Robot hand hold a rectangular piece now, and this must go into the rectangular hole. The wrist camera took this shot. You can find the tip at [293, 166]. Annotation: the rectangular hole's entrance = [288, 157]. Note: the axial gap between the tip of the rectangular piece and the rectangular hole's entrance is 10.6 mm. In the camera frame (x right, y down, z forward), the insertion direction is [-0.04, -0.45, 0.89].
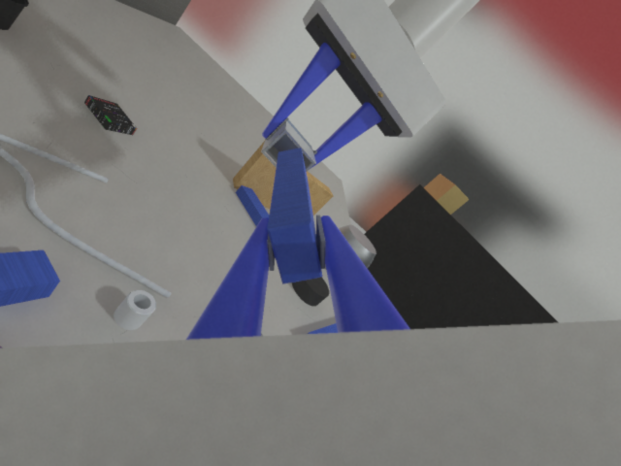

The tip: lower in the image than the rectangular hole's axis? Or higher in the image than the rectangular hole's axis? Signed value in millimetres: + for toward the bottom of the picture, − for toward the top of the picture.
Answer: 4

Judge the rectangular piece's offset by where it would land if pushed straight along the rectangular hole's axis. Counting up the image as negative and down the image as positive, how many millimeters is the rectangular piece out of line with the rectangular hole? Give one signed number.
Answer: +4 mm

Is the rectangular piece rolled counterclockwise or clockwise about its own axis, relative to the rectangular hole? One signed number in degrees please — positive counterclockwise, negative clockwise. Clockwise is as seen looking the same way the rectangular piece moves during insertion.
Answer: -30

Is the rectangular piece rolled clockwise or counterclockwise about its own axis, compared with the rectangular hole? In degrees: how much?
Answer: Clockwise, 30°

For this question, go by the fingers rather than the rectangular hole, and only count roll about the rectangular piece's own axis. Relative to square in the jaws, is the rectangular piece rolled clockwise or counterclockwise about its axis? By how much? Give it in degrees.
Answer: Counterclockwise, 10°

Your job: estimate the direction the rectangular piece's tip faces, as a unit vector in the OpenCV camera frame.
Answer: [-0.04, -0.45, 0.89]

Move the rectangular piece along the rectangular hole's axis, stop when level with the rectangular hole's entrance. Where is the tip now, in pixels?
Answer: [293, 162]

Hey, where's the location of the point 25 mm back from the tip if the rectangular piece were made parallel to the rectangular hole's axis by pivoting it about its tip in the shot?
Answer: [293, 178]

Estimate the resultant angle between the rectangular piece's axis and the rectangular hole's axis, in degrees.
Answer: 0°
